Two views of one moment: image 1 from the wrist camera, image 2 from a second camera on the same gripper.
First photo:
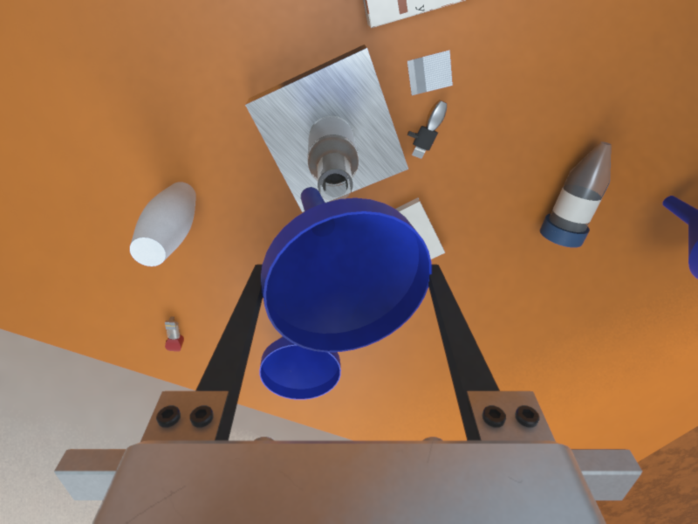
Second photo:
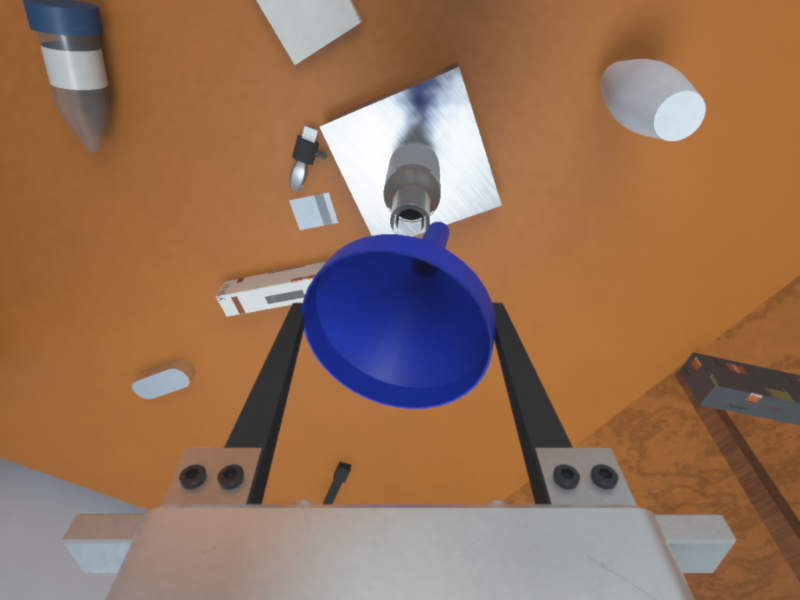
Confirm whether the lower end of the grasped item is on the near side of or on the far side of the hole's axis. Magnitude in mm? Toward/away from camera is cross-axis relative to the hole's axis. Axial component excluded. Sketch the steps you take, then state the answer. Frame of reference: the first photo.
The first photo: leading end at (310, 196), hole at (335, 185)
The second photo: leading end at (438, 231), hole at (409, 222)
Let g be the gap along the axis, d the offset away from the first photo's camera, and s the offset to the right in the first photo
s ≈ -12.9 mm
In the first photo it looks 4.1 mm out along the axis: 0.41 g + 0.91 d + 0.06 s = 4.1
In the second photo it looks 3.0 mm out along the axis: 0.42 g - 0.91 d + 0.04 s = 3.0
Solving: g = 10.1 mm, d = 0.8 mm
=> 0.8 mm to the far side
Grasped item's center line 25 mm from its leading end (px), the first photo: (320, 219)
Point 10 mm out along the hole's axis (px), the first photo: (336, 193)
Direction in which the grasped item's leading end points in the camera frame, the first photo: [-0.25, -0.56, 0.79]
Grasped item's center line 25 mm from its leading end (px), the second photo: (427, 258)
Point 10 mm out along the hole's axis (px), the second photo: (409, 232)
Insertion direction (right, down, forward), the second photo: [0.05, -0.57, 0.82]
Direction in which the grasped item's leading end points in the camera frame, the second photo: [0.25, -0.55, 0.80]
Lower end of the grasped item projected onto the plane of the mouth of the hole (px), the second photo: (438, 221)
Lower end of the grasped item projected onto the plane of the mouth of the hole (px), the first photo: (310, 187)
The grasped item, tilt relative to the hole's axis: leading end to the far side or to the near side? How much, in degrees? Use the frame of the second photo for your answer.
0°
